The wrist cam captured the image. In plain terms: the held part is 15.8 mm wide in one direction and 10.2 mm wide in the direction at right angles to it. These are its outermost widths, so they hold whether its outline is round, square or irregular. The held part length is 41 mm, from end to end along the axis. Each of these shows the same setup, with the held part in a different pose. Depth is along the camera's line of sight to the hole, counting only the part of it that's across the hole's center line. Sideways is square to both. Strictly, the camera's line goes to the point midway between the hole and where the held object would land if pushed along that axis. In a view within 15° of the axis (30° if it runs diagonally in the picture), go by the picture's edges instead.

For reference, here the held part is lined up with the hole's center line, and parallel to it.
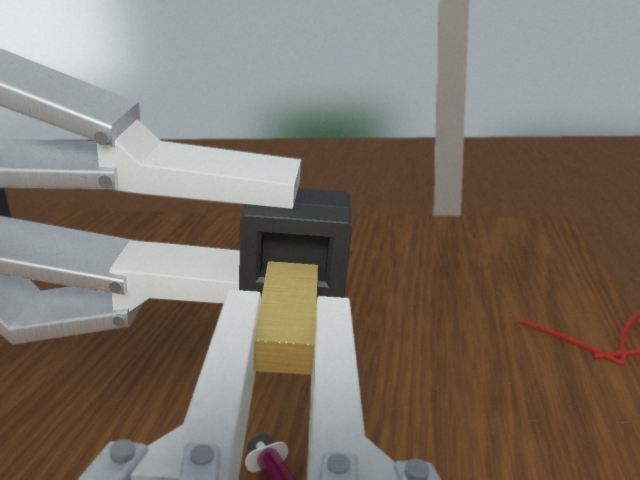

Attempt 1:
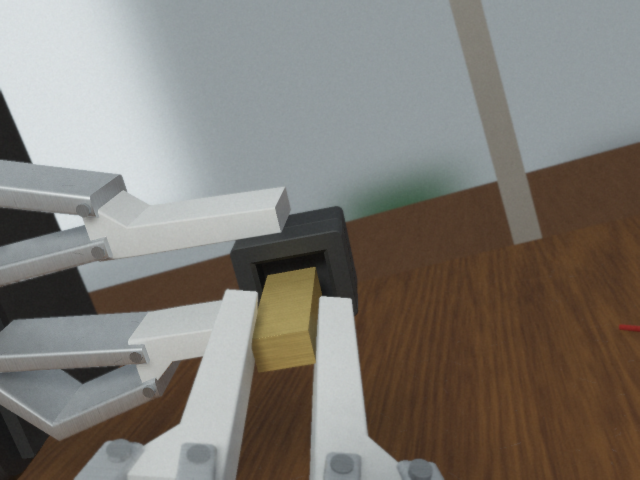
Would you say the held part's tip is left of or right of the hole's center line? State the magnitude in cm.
Right, 0.01 cm
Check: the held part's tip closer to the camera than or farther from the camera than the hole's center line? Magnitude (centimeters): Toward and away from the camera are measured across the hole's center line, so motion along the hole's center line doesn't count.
Farther, 0.04 cm
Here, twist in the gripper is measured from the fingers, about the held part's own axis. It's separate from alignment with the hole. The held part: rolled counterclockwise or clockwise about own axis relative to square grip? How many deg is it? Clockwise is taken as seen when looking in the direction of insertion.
Counterclockwise, 16°

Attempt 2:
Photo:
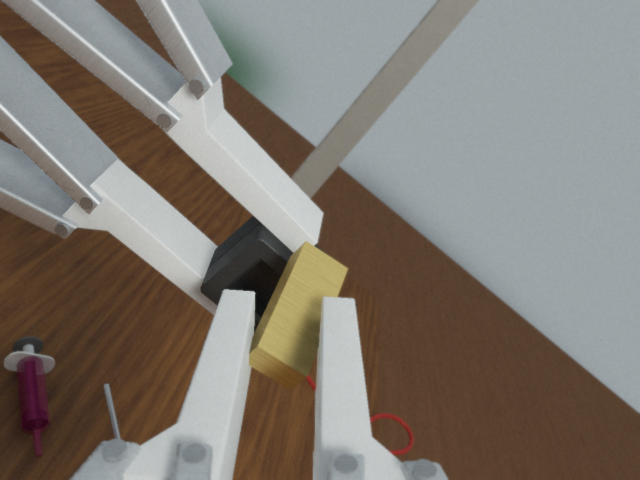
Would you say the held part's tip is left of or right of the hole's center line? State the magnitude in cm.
Right, 1.45 cm
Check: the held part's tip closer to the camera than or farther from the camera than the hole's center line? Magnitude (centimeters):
Closer, 2.16 cm
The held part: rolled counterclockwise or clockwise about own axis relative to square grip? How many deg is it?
Clockwise, 27°

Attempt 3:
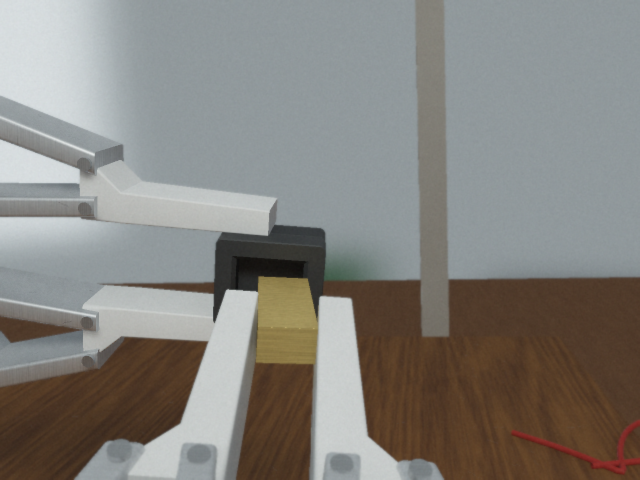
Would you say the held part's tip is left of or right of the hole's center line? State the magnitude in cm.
Right, 0.48 cm
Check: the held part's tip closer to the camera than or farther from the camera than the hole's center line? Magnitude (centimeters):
Closer, 0.15 cm
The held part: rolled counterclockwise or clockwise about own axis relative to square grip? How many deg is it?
0°

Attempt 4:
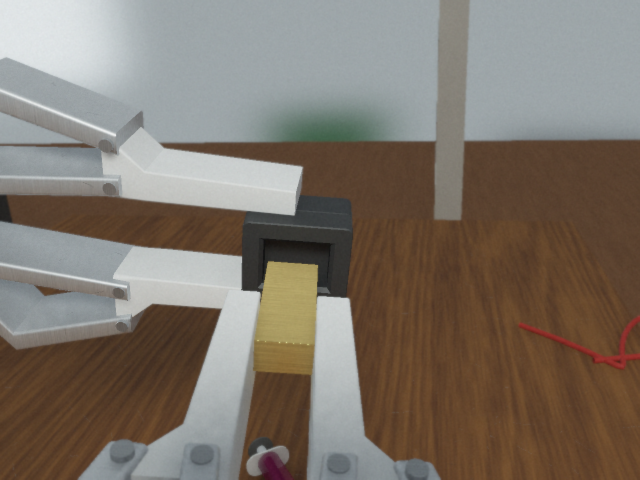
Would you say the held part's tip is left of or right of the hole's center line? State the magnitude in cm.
Left, 0.08 cm
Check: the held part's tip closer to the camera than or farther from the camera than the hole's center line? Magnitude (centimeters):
Closer, 0.29 cm
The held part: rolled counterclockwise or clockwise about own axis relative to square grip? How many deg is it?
0°

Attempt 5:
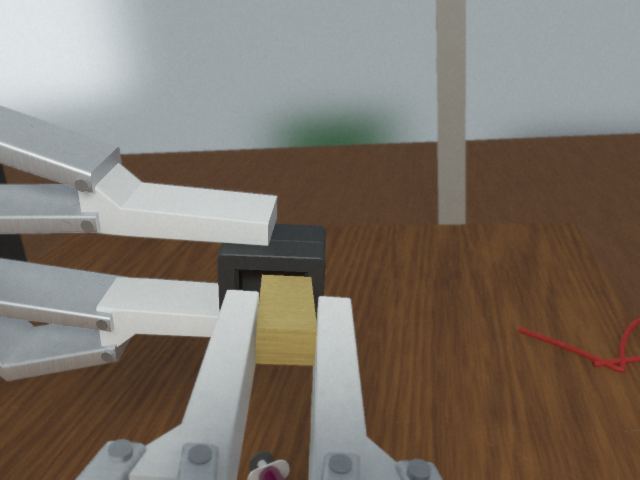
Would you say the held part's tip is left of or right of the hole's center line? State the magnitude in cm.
Right, 0.47 cm
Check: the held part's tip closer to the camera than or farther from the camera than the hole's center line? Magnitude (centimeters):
Closer, 0.99 cm
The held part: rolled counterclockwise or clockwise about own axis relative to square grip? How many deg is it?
0°

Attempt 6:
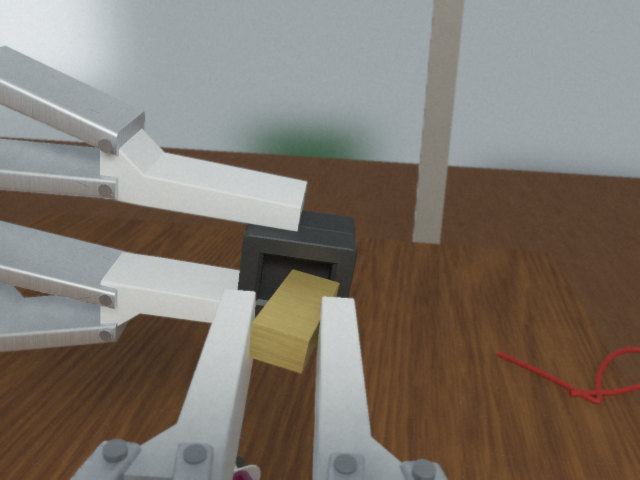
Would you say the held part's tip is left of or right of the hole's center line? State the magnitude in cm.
Right, 0.60 cm
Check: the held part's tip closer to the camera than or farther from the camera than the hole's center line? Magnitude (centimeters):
Farther, 0.03 cm
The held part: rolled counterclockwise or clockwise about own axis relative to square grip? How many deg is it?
Clockwise, 8°

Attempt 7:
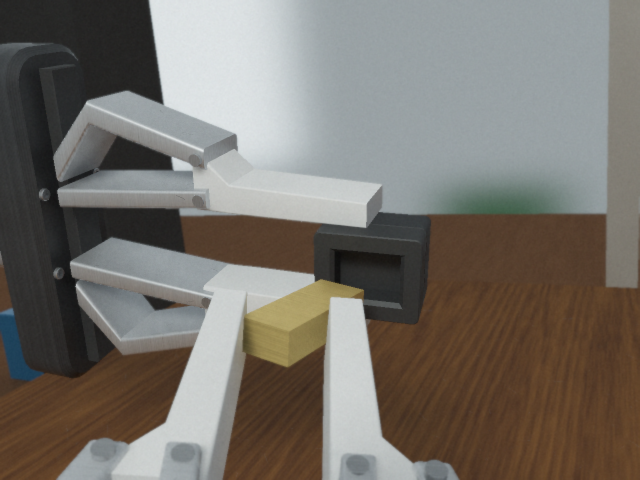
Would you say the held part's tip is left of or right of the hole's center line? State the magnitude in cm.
Left, 0.42 cm
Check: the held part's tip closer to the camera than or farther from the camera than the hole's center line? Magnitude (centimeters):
Farther, 0.30 cm
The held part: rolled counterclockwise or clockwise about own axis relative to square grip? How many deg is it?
Counterclockwise, 2°
